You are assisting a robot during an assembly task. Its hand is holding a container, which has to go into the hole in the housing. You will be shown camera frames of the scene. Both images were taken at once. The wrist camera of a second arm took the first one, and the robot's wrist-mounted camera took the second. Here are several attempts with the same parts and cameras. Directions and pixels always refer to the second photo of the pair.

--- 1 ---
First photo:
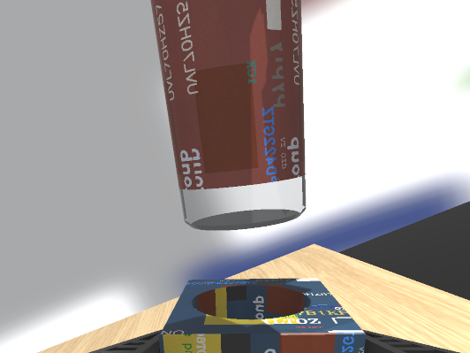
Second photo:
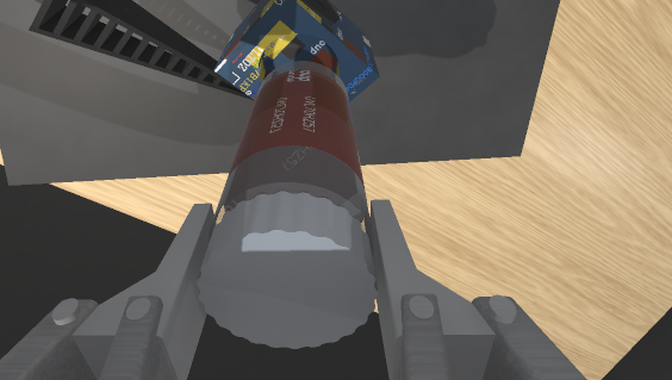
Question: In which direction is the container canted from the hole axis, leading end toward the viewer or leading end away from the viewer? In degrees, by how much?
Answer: 7° away
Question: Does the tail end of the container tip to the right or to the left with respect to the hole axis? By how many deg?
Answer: 1° left
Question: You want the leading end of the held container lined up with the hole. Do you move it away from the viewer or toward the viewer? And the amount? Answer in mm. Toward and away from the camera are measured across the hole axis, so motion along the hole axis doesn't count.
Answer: 0.2 mm toward

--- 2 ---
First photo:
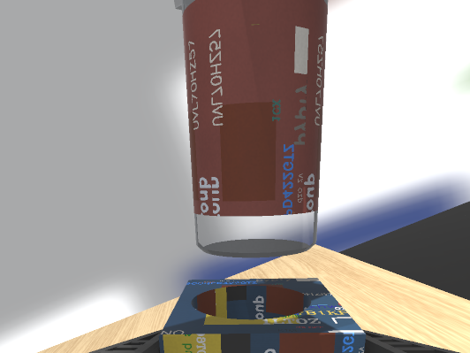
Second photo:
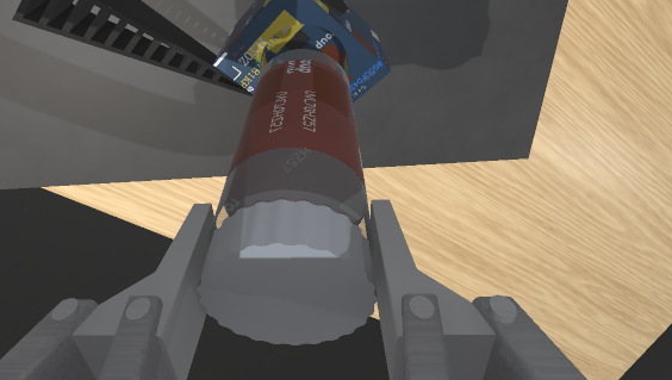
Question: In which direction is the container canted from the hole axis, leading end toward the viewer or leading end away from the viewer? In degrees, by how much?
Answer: 1° away
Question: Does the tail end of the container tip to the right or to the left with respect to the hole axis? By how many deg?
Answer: 1° left
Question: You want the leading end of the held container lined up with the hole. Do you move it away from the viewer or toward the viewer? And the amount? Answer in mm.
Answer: 2.8 mm toward

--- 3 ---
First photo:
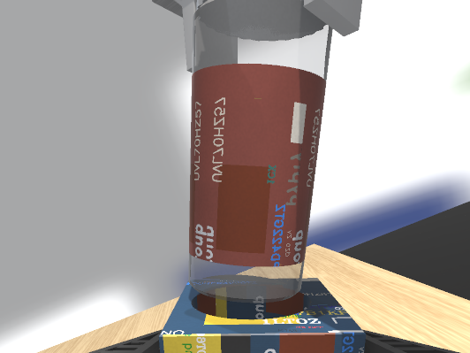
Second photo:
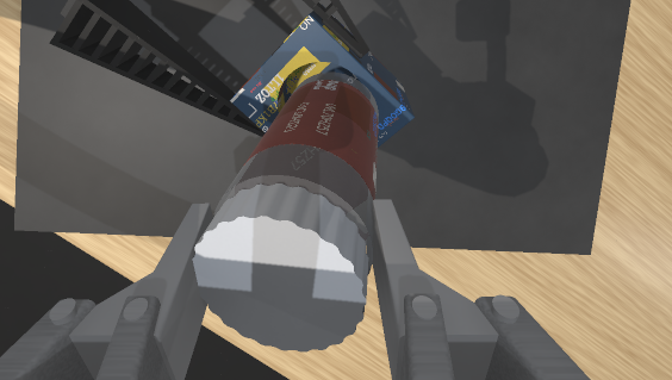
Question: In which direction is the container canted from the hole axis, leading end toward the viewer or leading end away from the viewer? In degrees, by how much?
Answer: 3° toward
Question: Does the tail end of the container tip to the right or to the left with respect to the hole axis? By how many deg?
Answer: 3° left
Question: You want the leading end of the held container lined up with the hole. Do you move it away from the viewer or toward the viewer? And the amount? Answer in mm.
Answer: 1.1 mm toward

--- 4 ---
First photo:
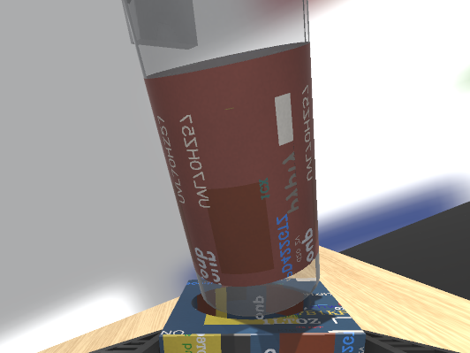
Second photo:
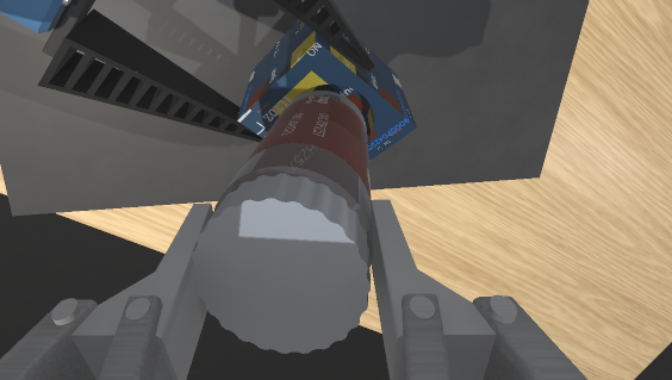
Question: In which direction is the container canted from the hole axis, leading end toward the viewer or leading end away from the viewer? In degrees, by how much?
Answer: 19° away
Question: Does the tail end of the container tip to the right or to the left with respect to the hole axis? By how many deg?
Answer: 6° left
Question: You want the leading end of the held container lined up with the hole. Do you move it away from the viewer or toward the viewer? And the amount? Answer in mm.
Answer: 1.0 mm toward

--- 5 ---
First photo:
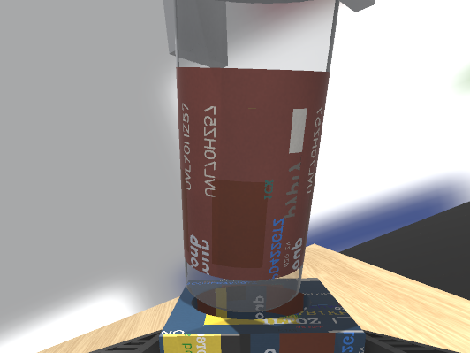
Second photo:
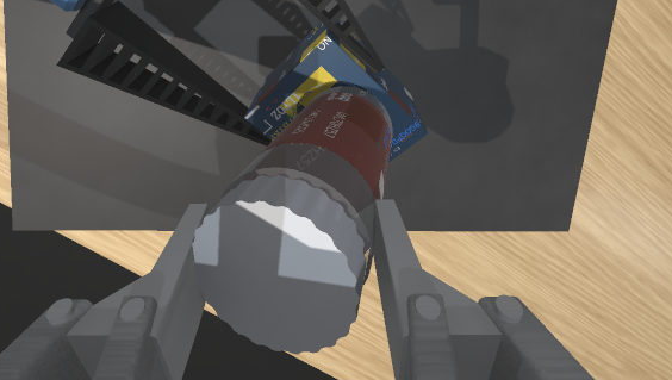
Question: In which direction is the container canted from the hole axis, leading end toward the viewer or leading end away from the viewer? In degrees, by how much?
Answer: 8° away
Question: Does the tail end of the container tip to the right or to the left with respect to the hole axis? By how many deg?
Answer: 11° left
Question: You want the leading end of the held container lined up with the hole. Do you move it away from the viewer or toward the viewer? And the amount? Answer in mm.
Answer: 0.5 mm toward

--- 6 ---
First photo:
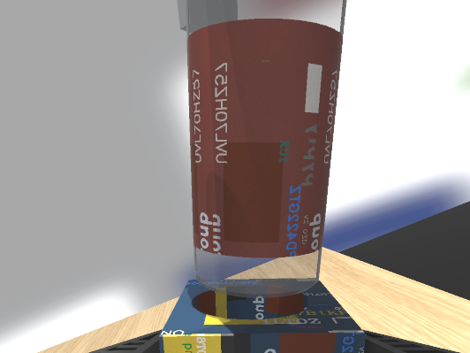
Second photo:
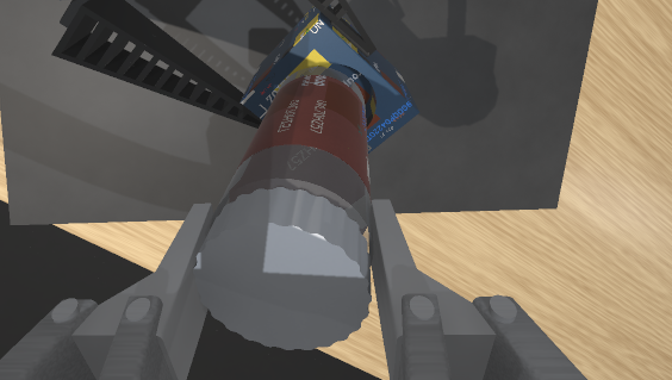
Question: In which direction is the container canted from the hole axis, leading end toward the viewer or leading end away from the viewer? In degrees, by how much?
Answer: 2° away
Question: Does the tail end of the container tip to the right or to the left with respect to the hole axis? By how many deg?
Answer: 4° left
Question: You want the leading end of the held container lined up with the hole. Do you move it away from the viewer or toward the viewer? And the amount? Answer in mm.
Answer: 3.3 mm away
